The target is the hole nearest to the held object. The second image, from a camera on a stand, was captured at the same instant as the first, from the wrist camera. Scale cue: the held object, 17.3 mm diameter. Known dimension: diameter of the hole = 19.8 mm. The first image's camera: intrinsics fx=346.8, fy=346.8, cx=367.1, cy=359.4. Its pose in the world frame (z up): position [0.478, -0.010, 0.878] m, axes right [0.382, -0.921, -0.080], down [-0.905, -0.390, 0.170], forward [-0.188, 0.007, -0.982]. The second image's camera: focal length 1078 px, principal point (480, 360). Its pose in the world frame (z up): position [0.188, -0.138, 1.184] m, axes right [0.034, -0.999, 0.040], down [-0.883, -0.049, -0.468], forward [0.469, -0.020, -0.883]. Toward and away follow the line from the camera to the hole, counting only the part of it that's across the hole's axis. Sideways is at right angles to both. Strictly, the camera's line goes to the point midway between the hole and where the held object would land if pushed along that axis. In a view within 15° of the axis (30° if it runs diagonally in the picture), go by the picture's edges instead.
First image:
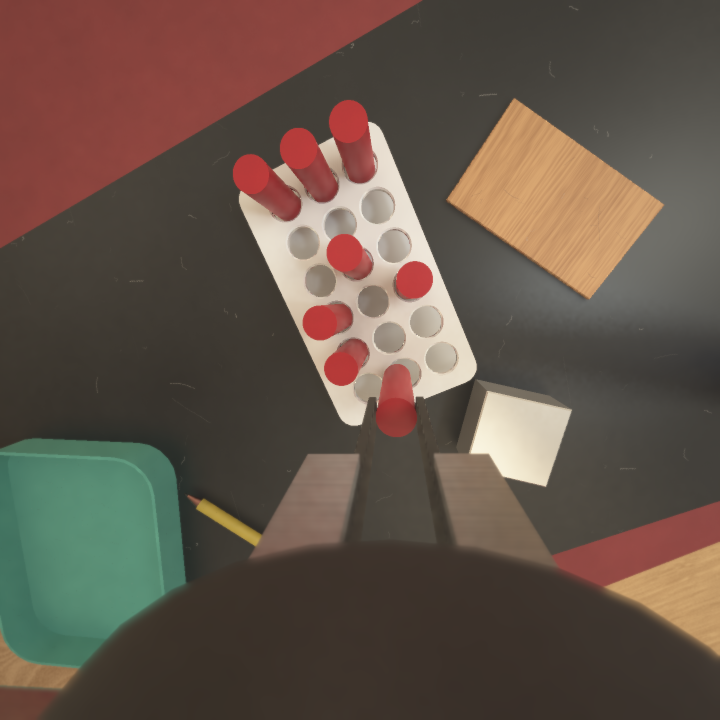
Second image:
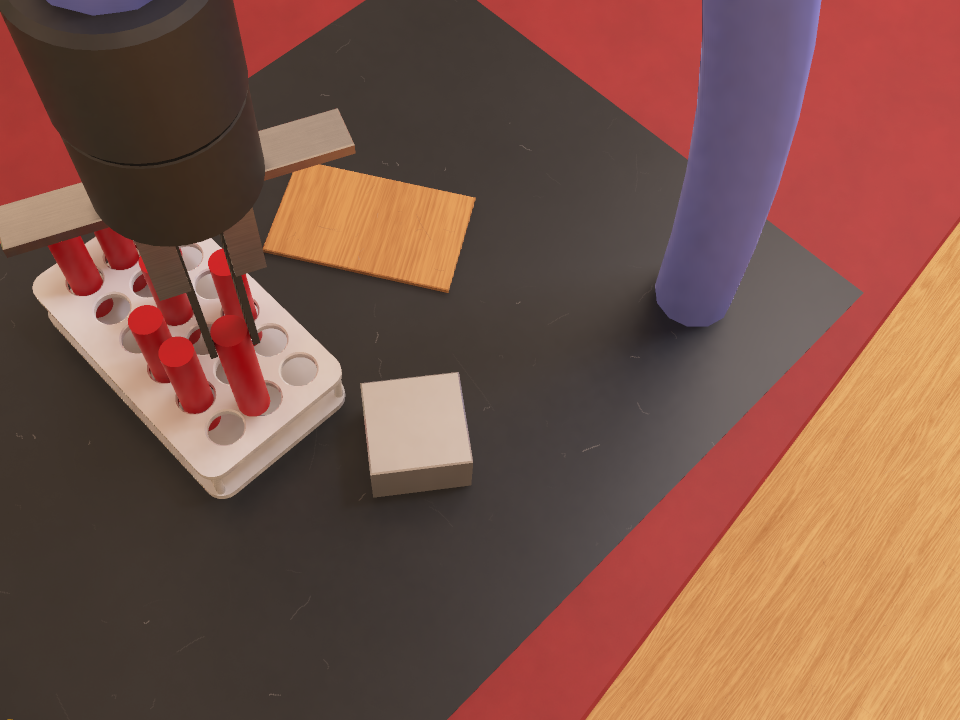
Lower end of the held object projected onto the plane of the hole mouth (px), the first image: (396, 376)
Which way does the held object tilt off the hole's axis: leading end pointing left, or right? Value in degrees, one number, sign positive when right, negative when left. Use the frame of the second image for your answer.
0
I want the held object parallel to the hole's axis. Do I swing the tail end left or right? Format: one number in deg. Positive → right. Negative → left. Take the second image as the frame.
0
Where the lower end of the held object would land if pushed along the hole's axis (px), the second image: (254, 403)
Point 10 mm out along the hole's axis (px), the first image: (405, 377)
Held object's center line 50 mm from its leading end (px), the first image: (396, 399)
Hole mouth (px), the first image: (404, 373)
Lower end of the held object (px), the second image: (254, 402)
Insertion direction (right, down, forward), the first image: [0.08, -0.17, 0.98]
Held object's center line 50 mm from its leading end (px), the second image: (238, 358)
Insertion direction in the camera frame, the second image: [-0.04, 0.47, 0.88]
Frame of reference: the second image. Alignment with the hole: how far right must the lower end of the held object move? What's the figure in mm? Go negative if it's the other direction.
+5
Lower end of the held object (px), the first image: (396, 377)
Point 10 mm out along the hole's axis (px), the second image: (259, 389)
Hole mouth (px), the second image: (262, 397)
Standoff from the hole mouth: 2 mm
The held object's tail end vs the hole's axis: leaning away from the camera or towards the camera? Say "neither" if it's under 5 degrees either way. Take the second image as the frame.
neither
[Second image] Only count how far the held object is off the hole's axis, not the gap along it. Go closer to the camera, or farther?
Farther.
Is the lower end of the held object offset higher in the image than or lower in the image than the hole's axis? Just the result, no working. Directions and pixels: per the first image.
Lower
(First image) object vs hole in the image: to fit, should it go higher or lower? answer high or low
high
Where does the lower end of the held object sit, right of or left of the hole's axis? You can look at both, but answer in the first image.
Left
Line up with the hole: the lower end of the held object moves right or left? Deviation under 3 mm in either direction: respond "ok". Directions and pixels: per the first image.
Right
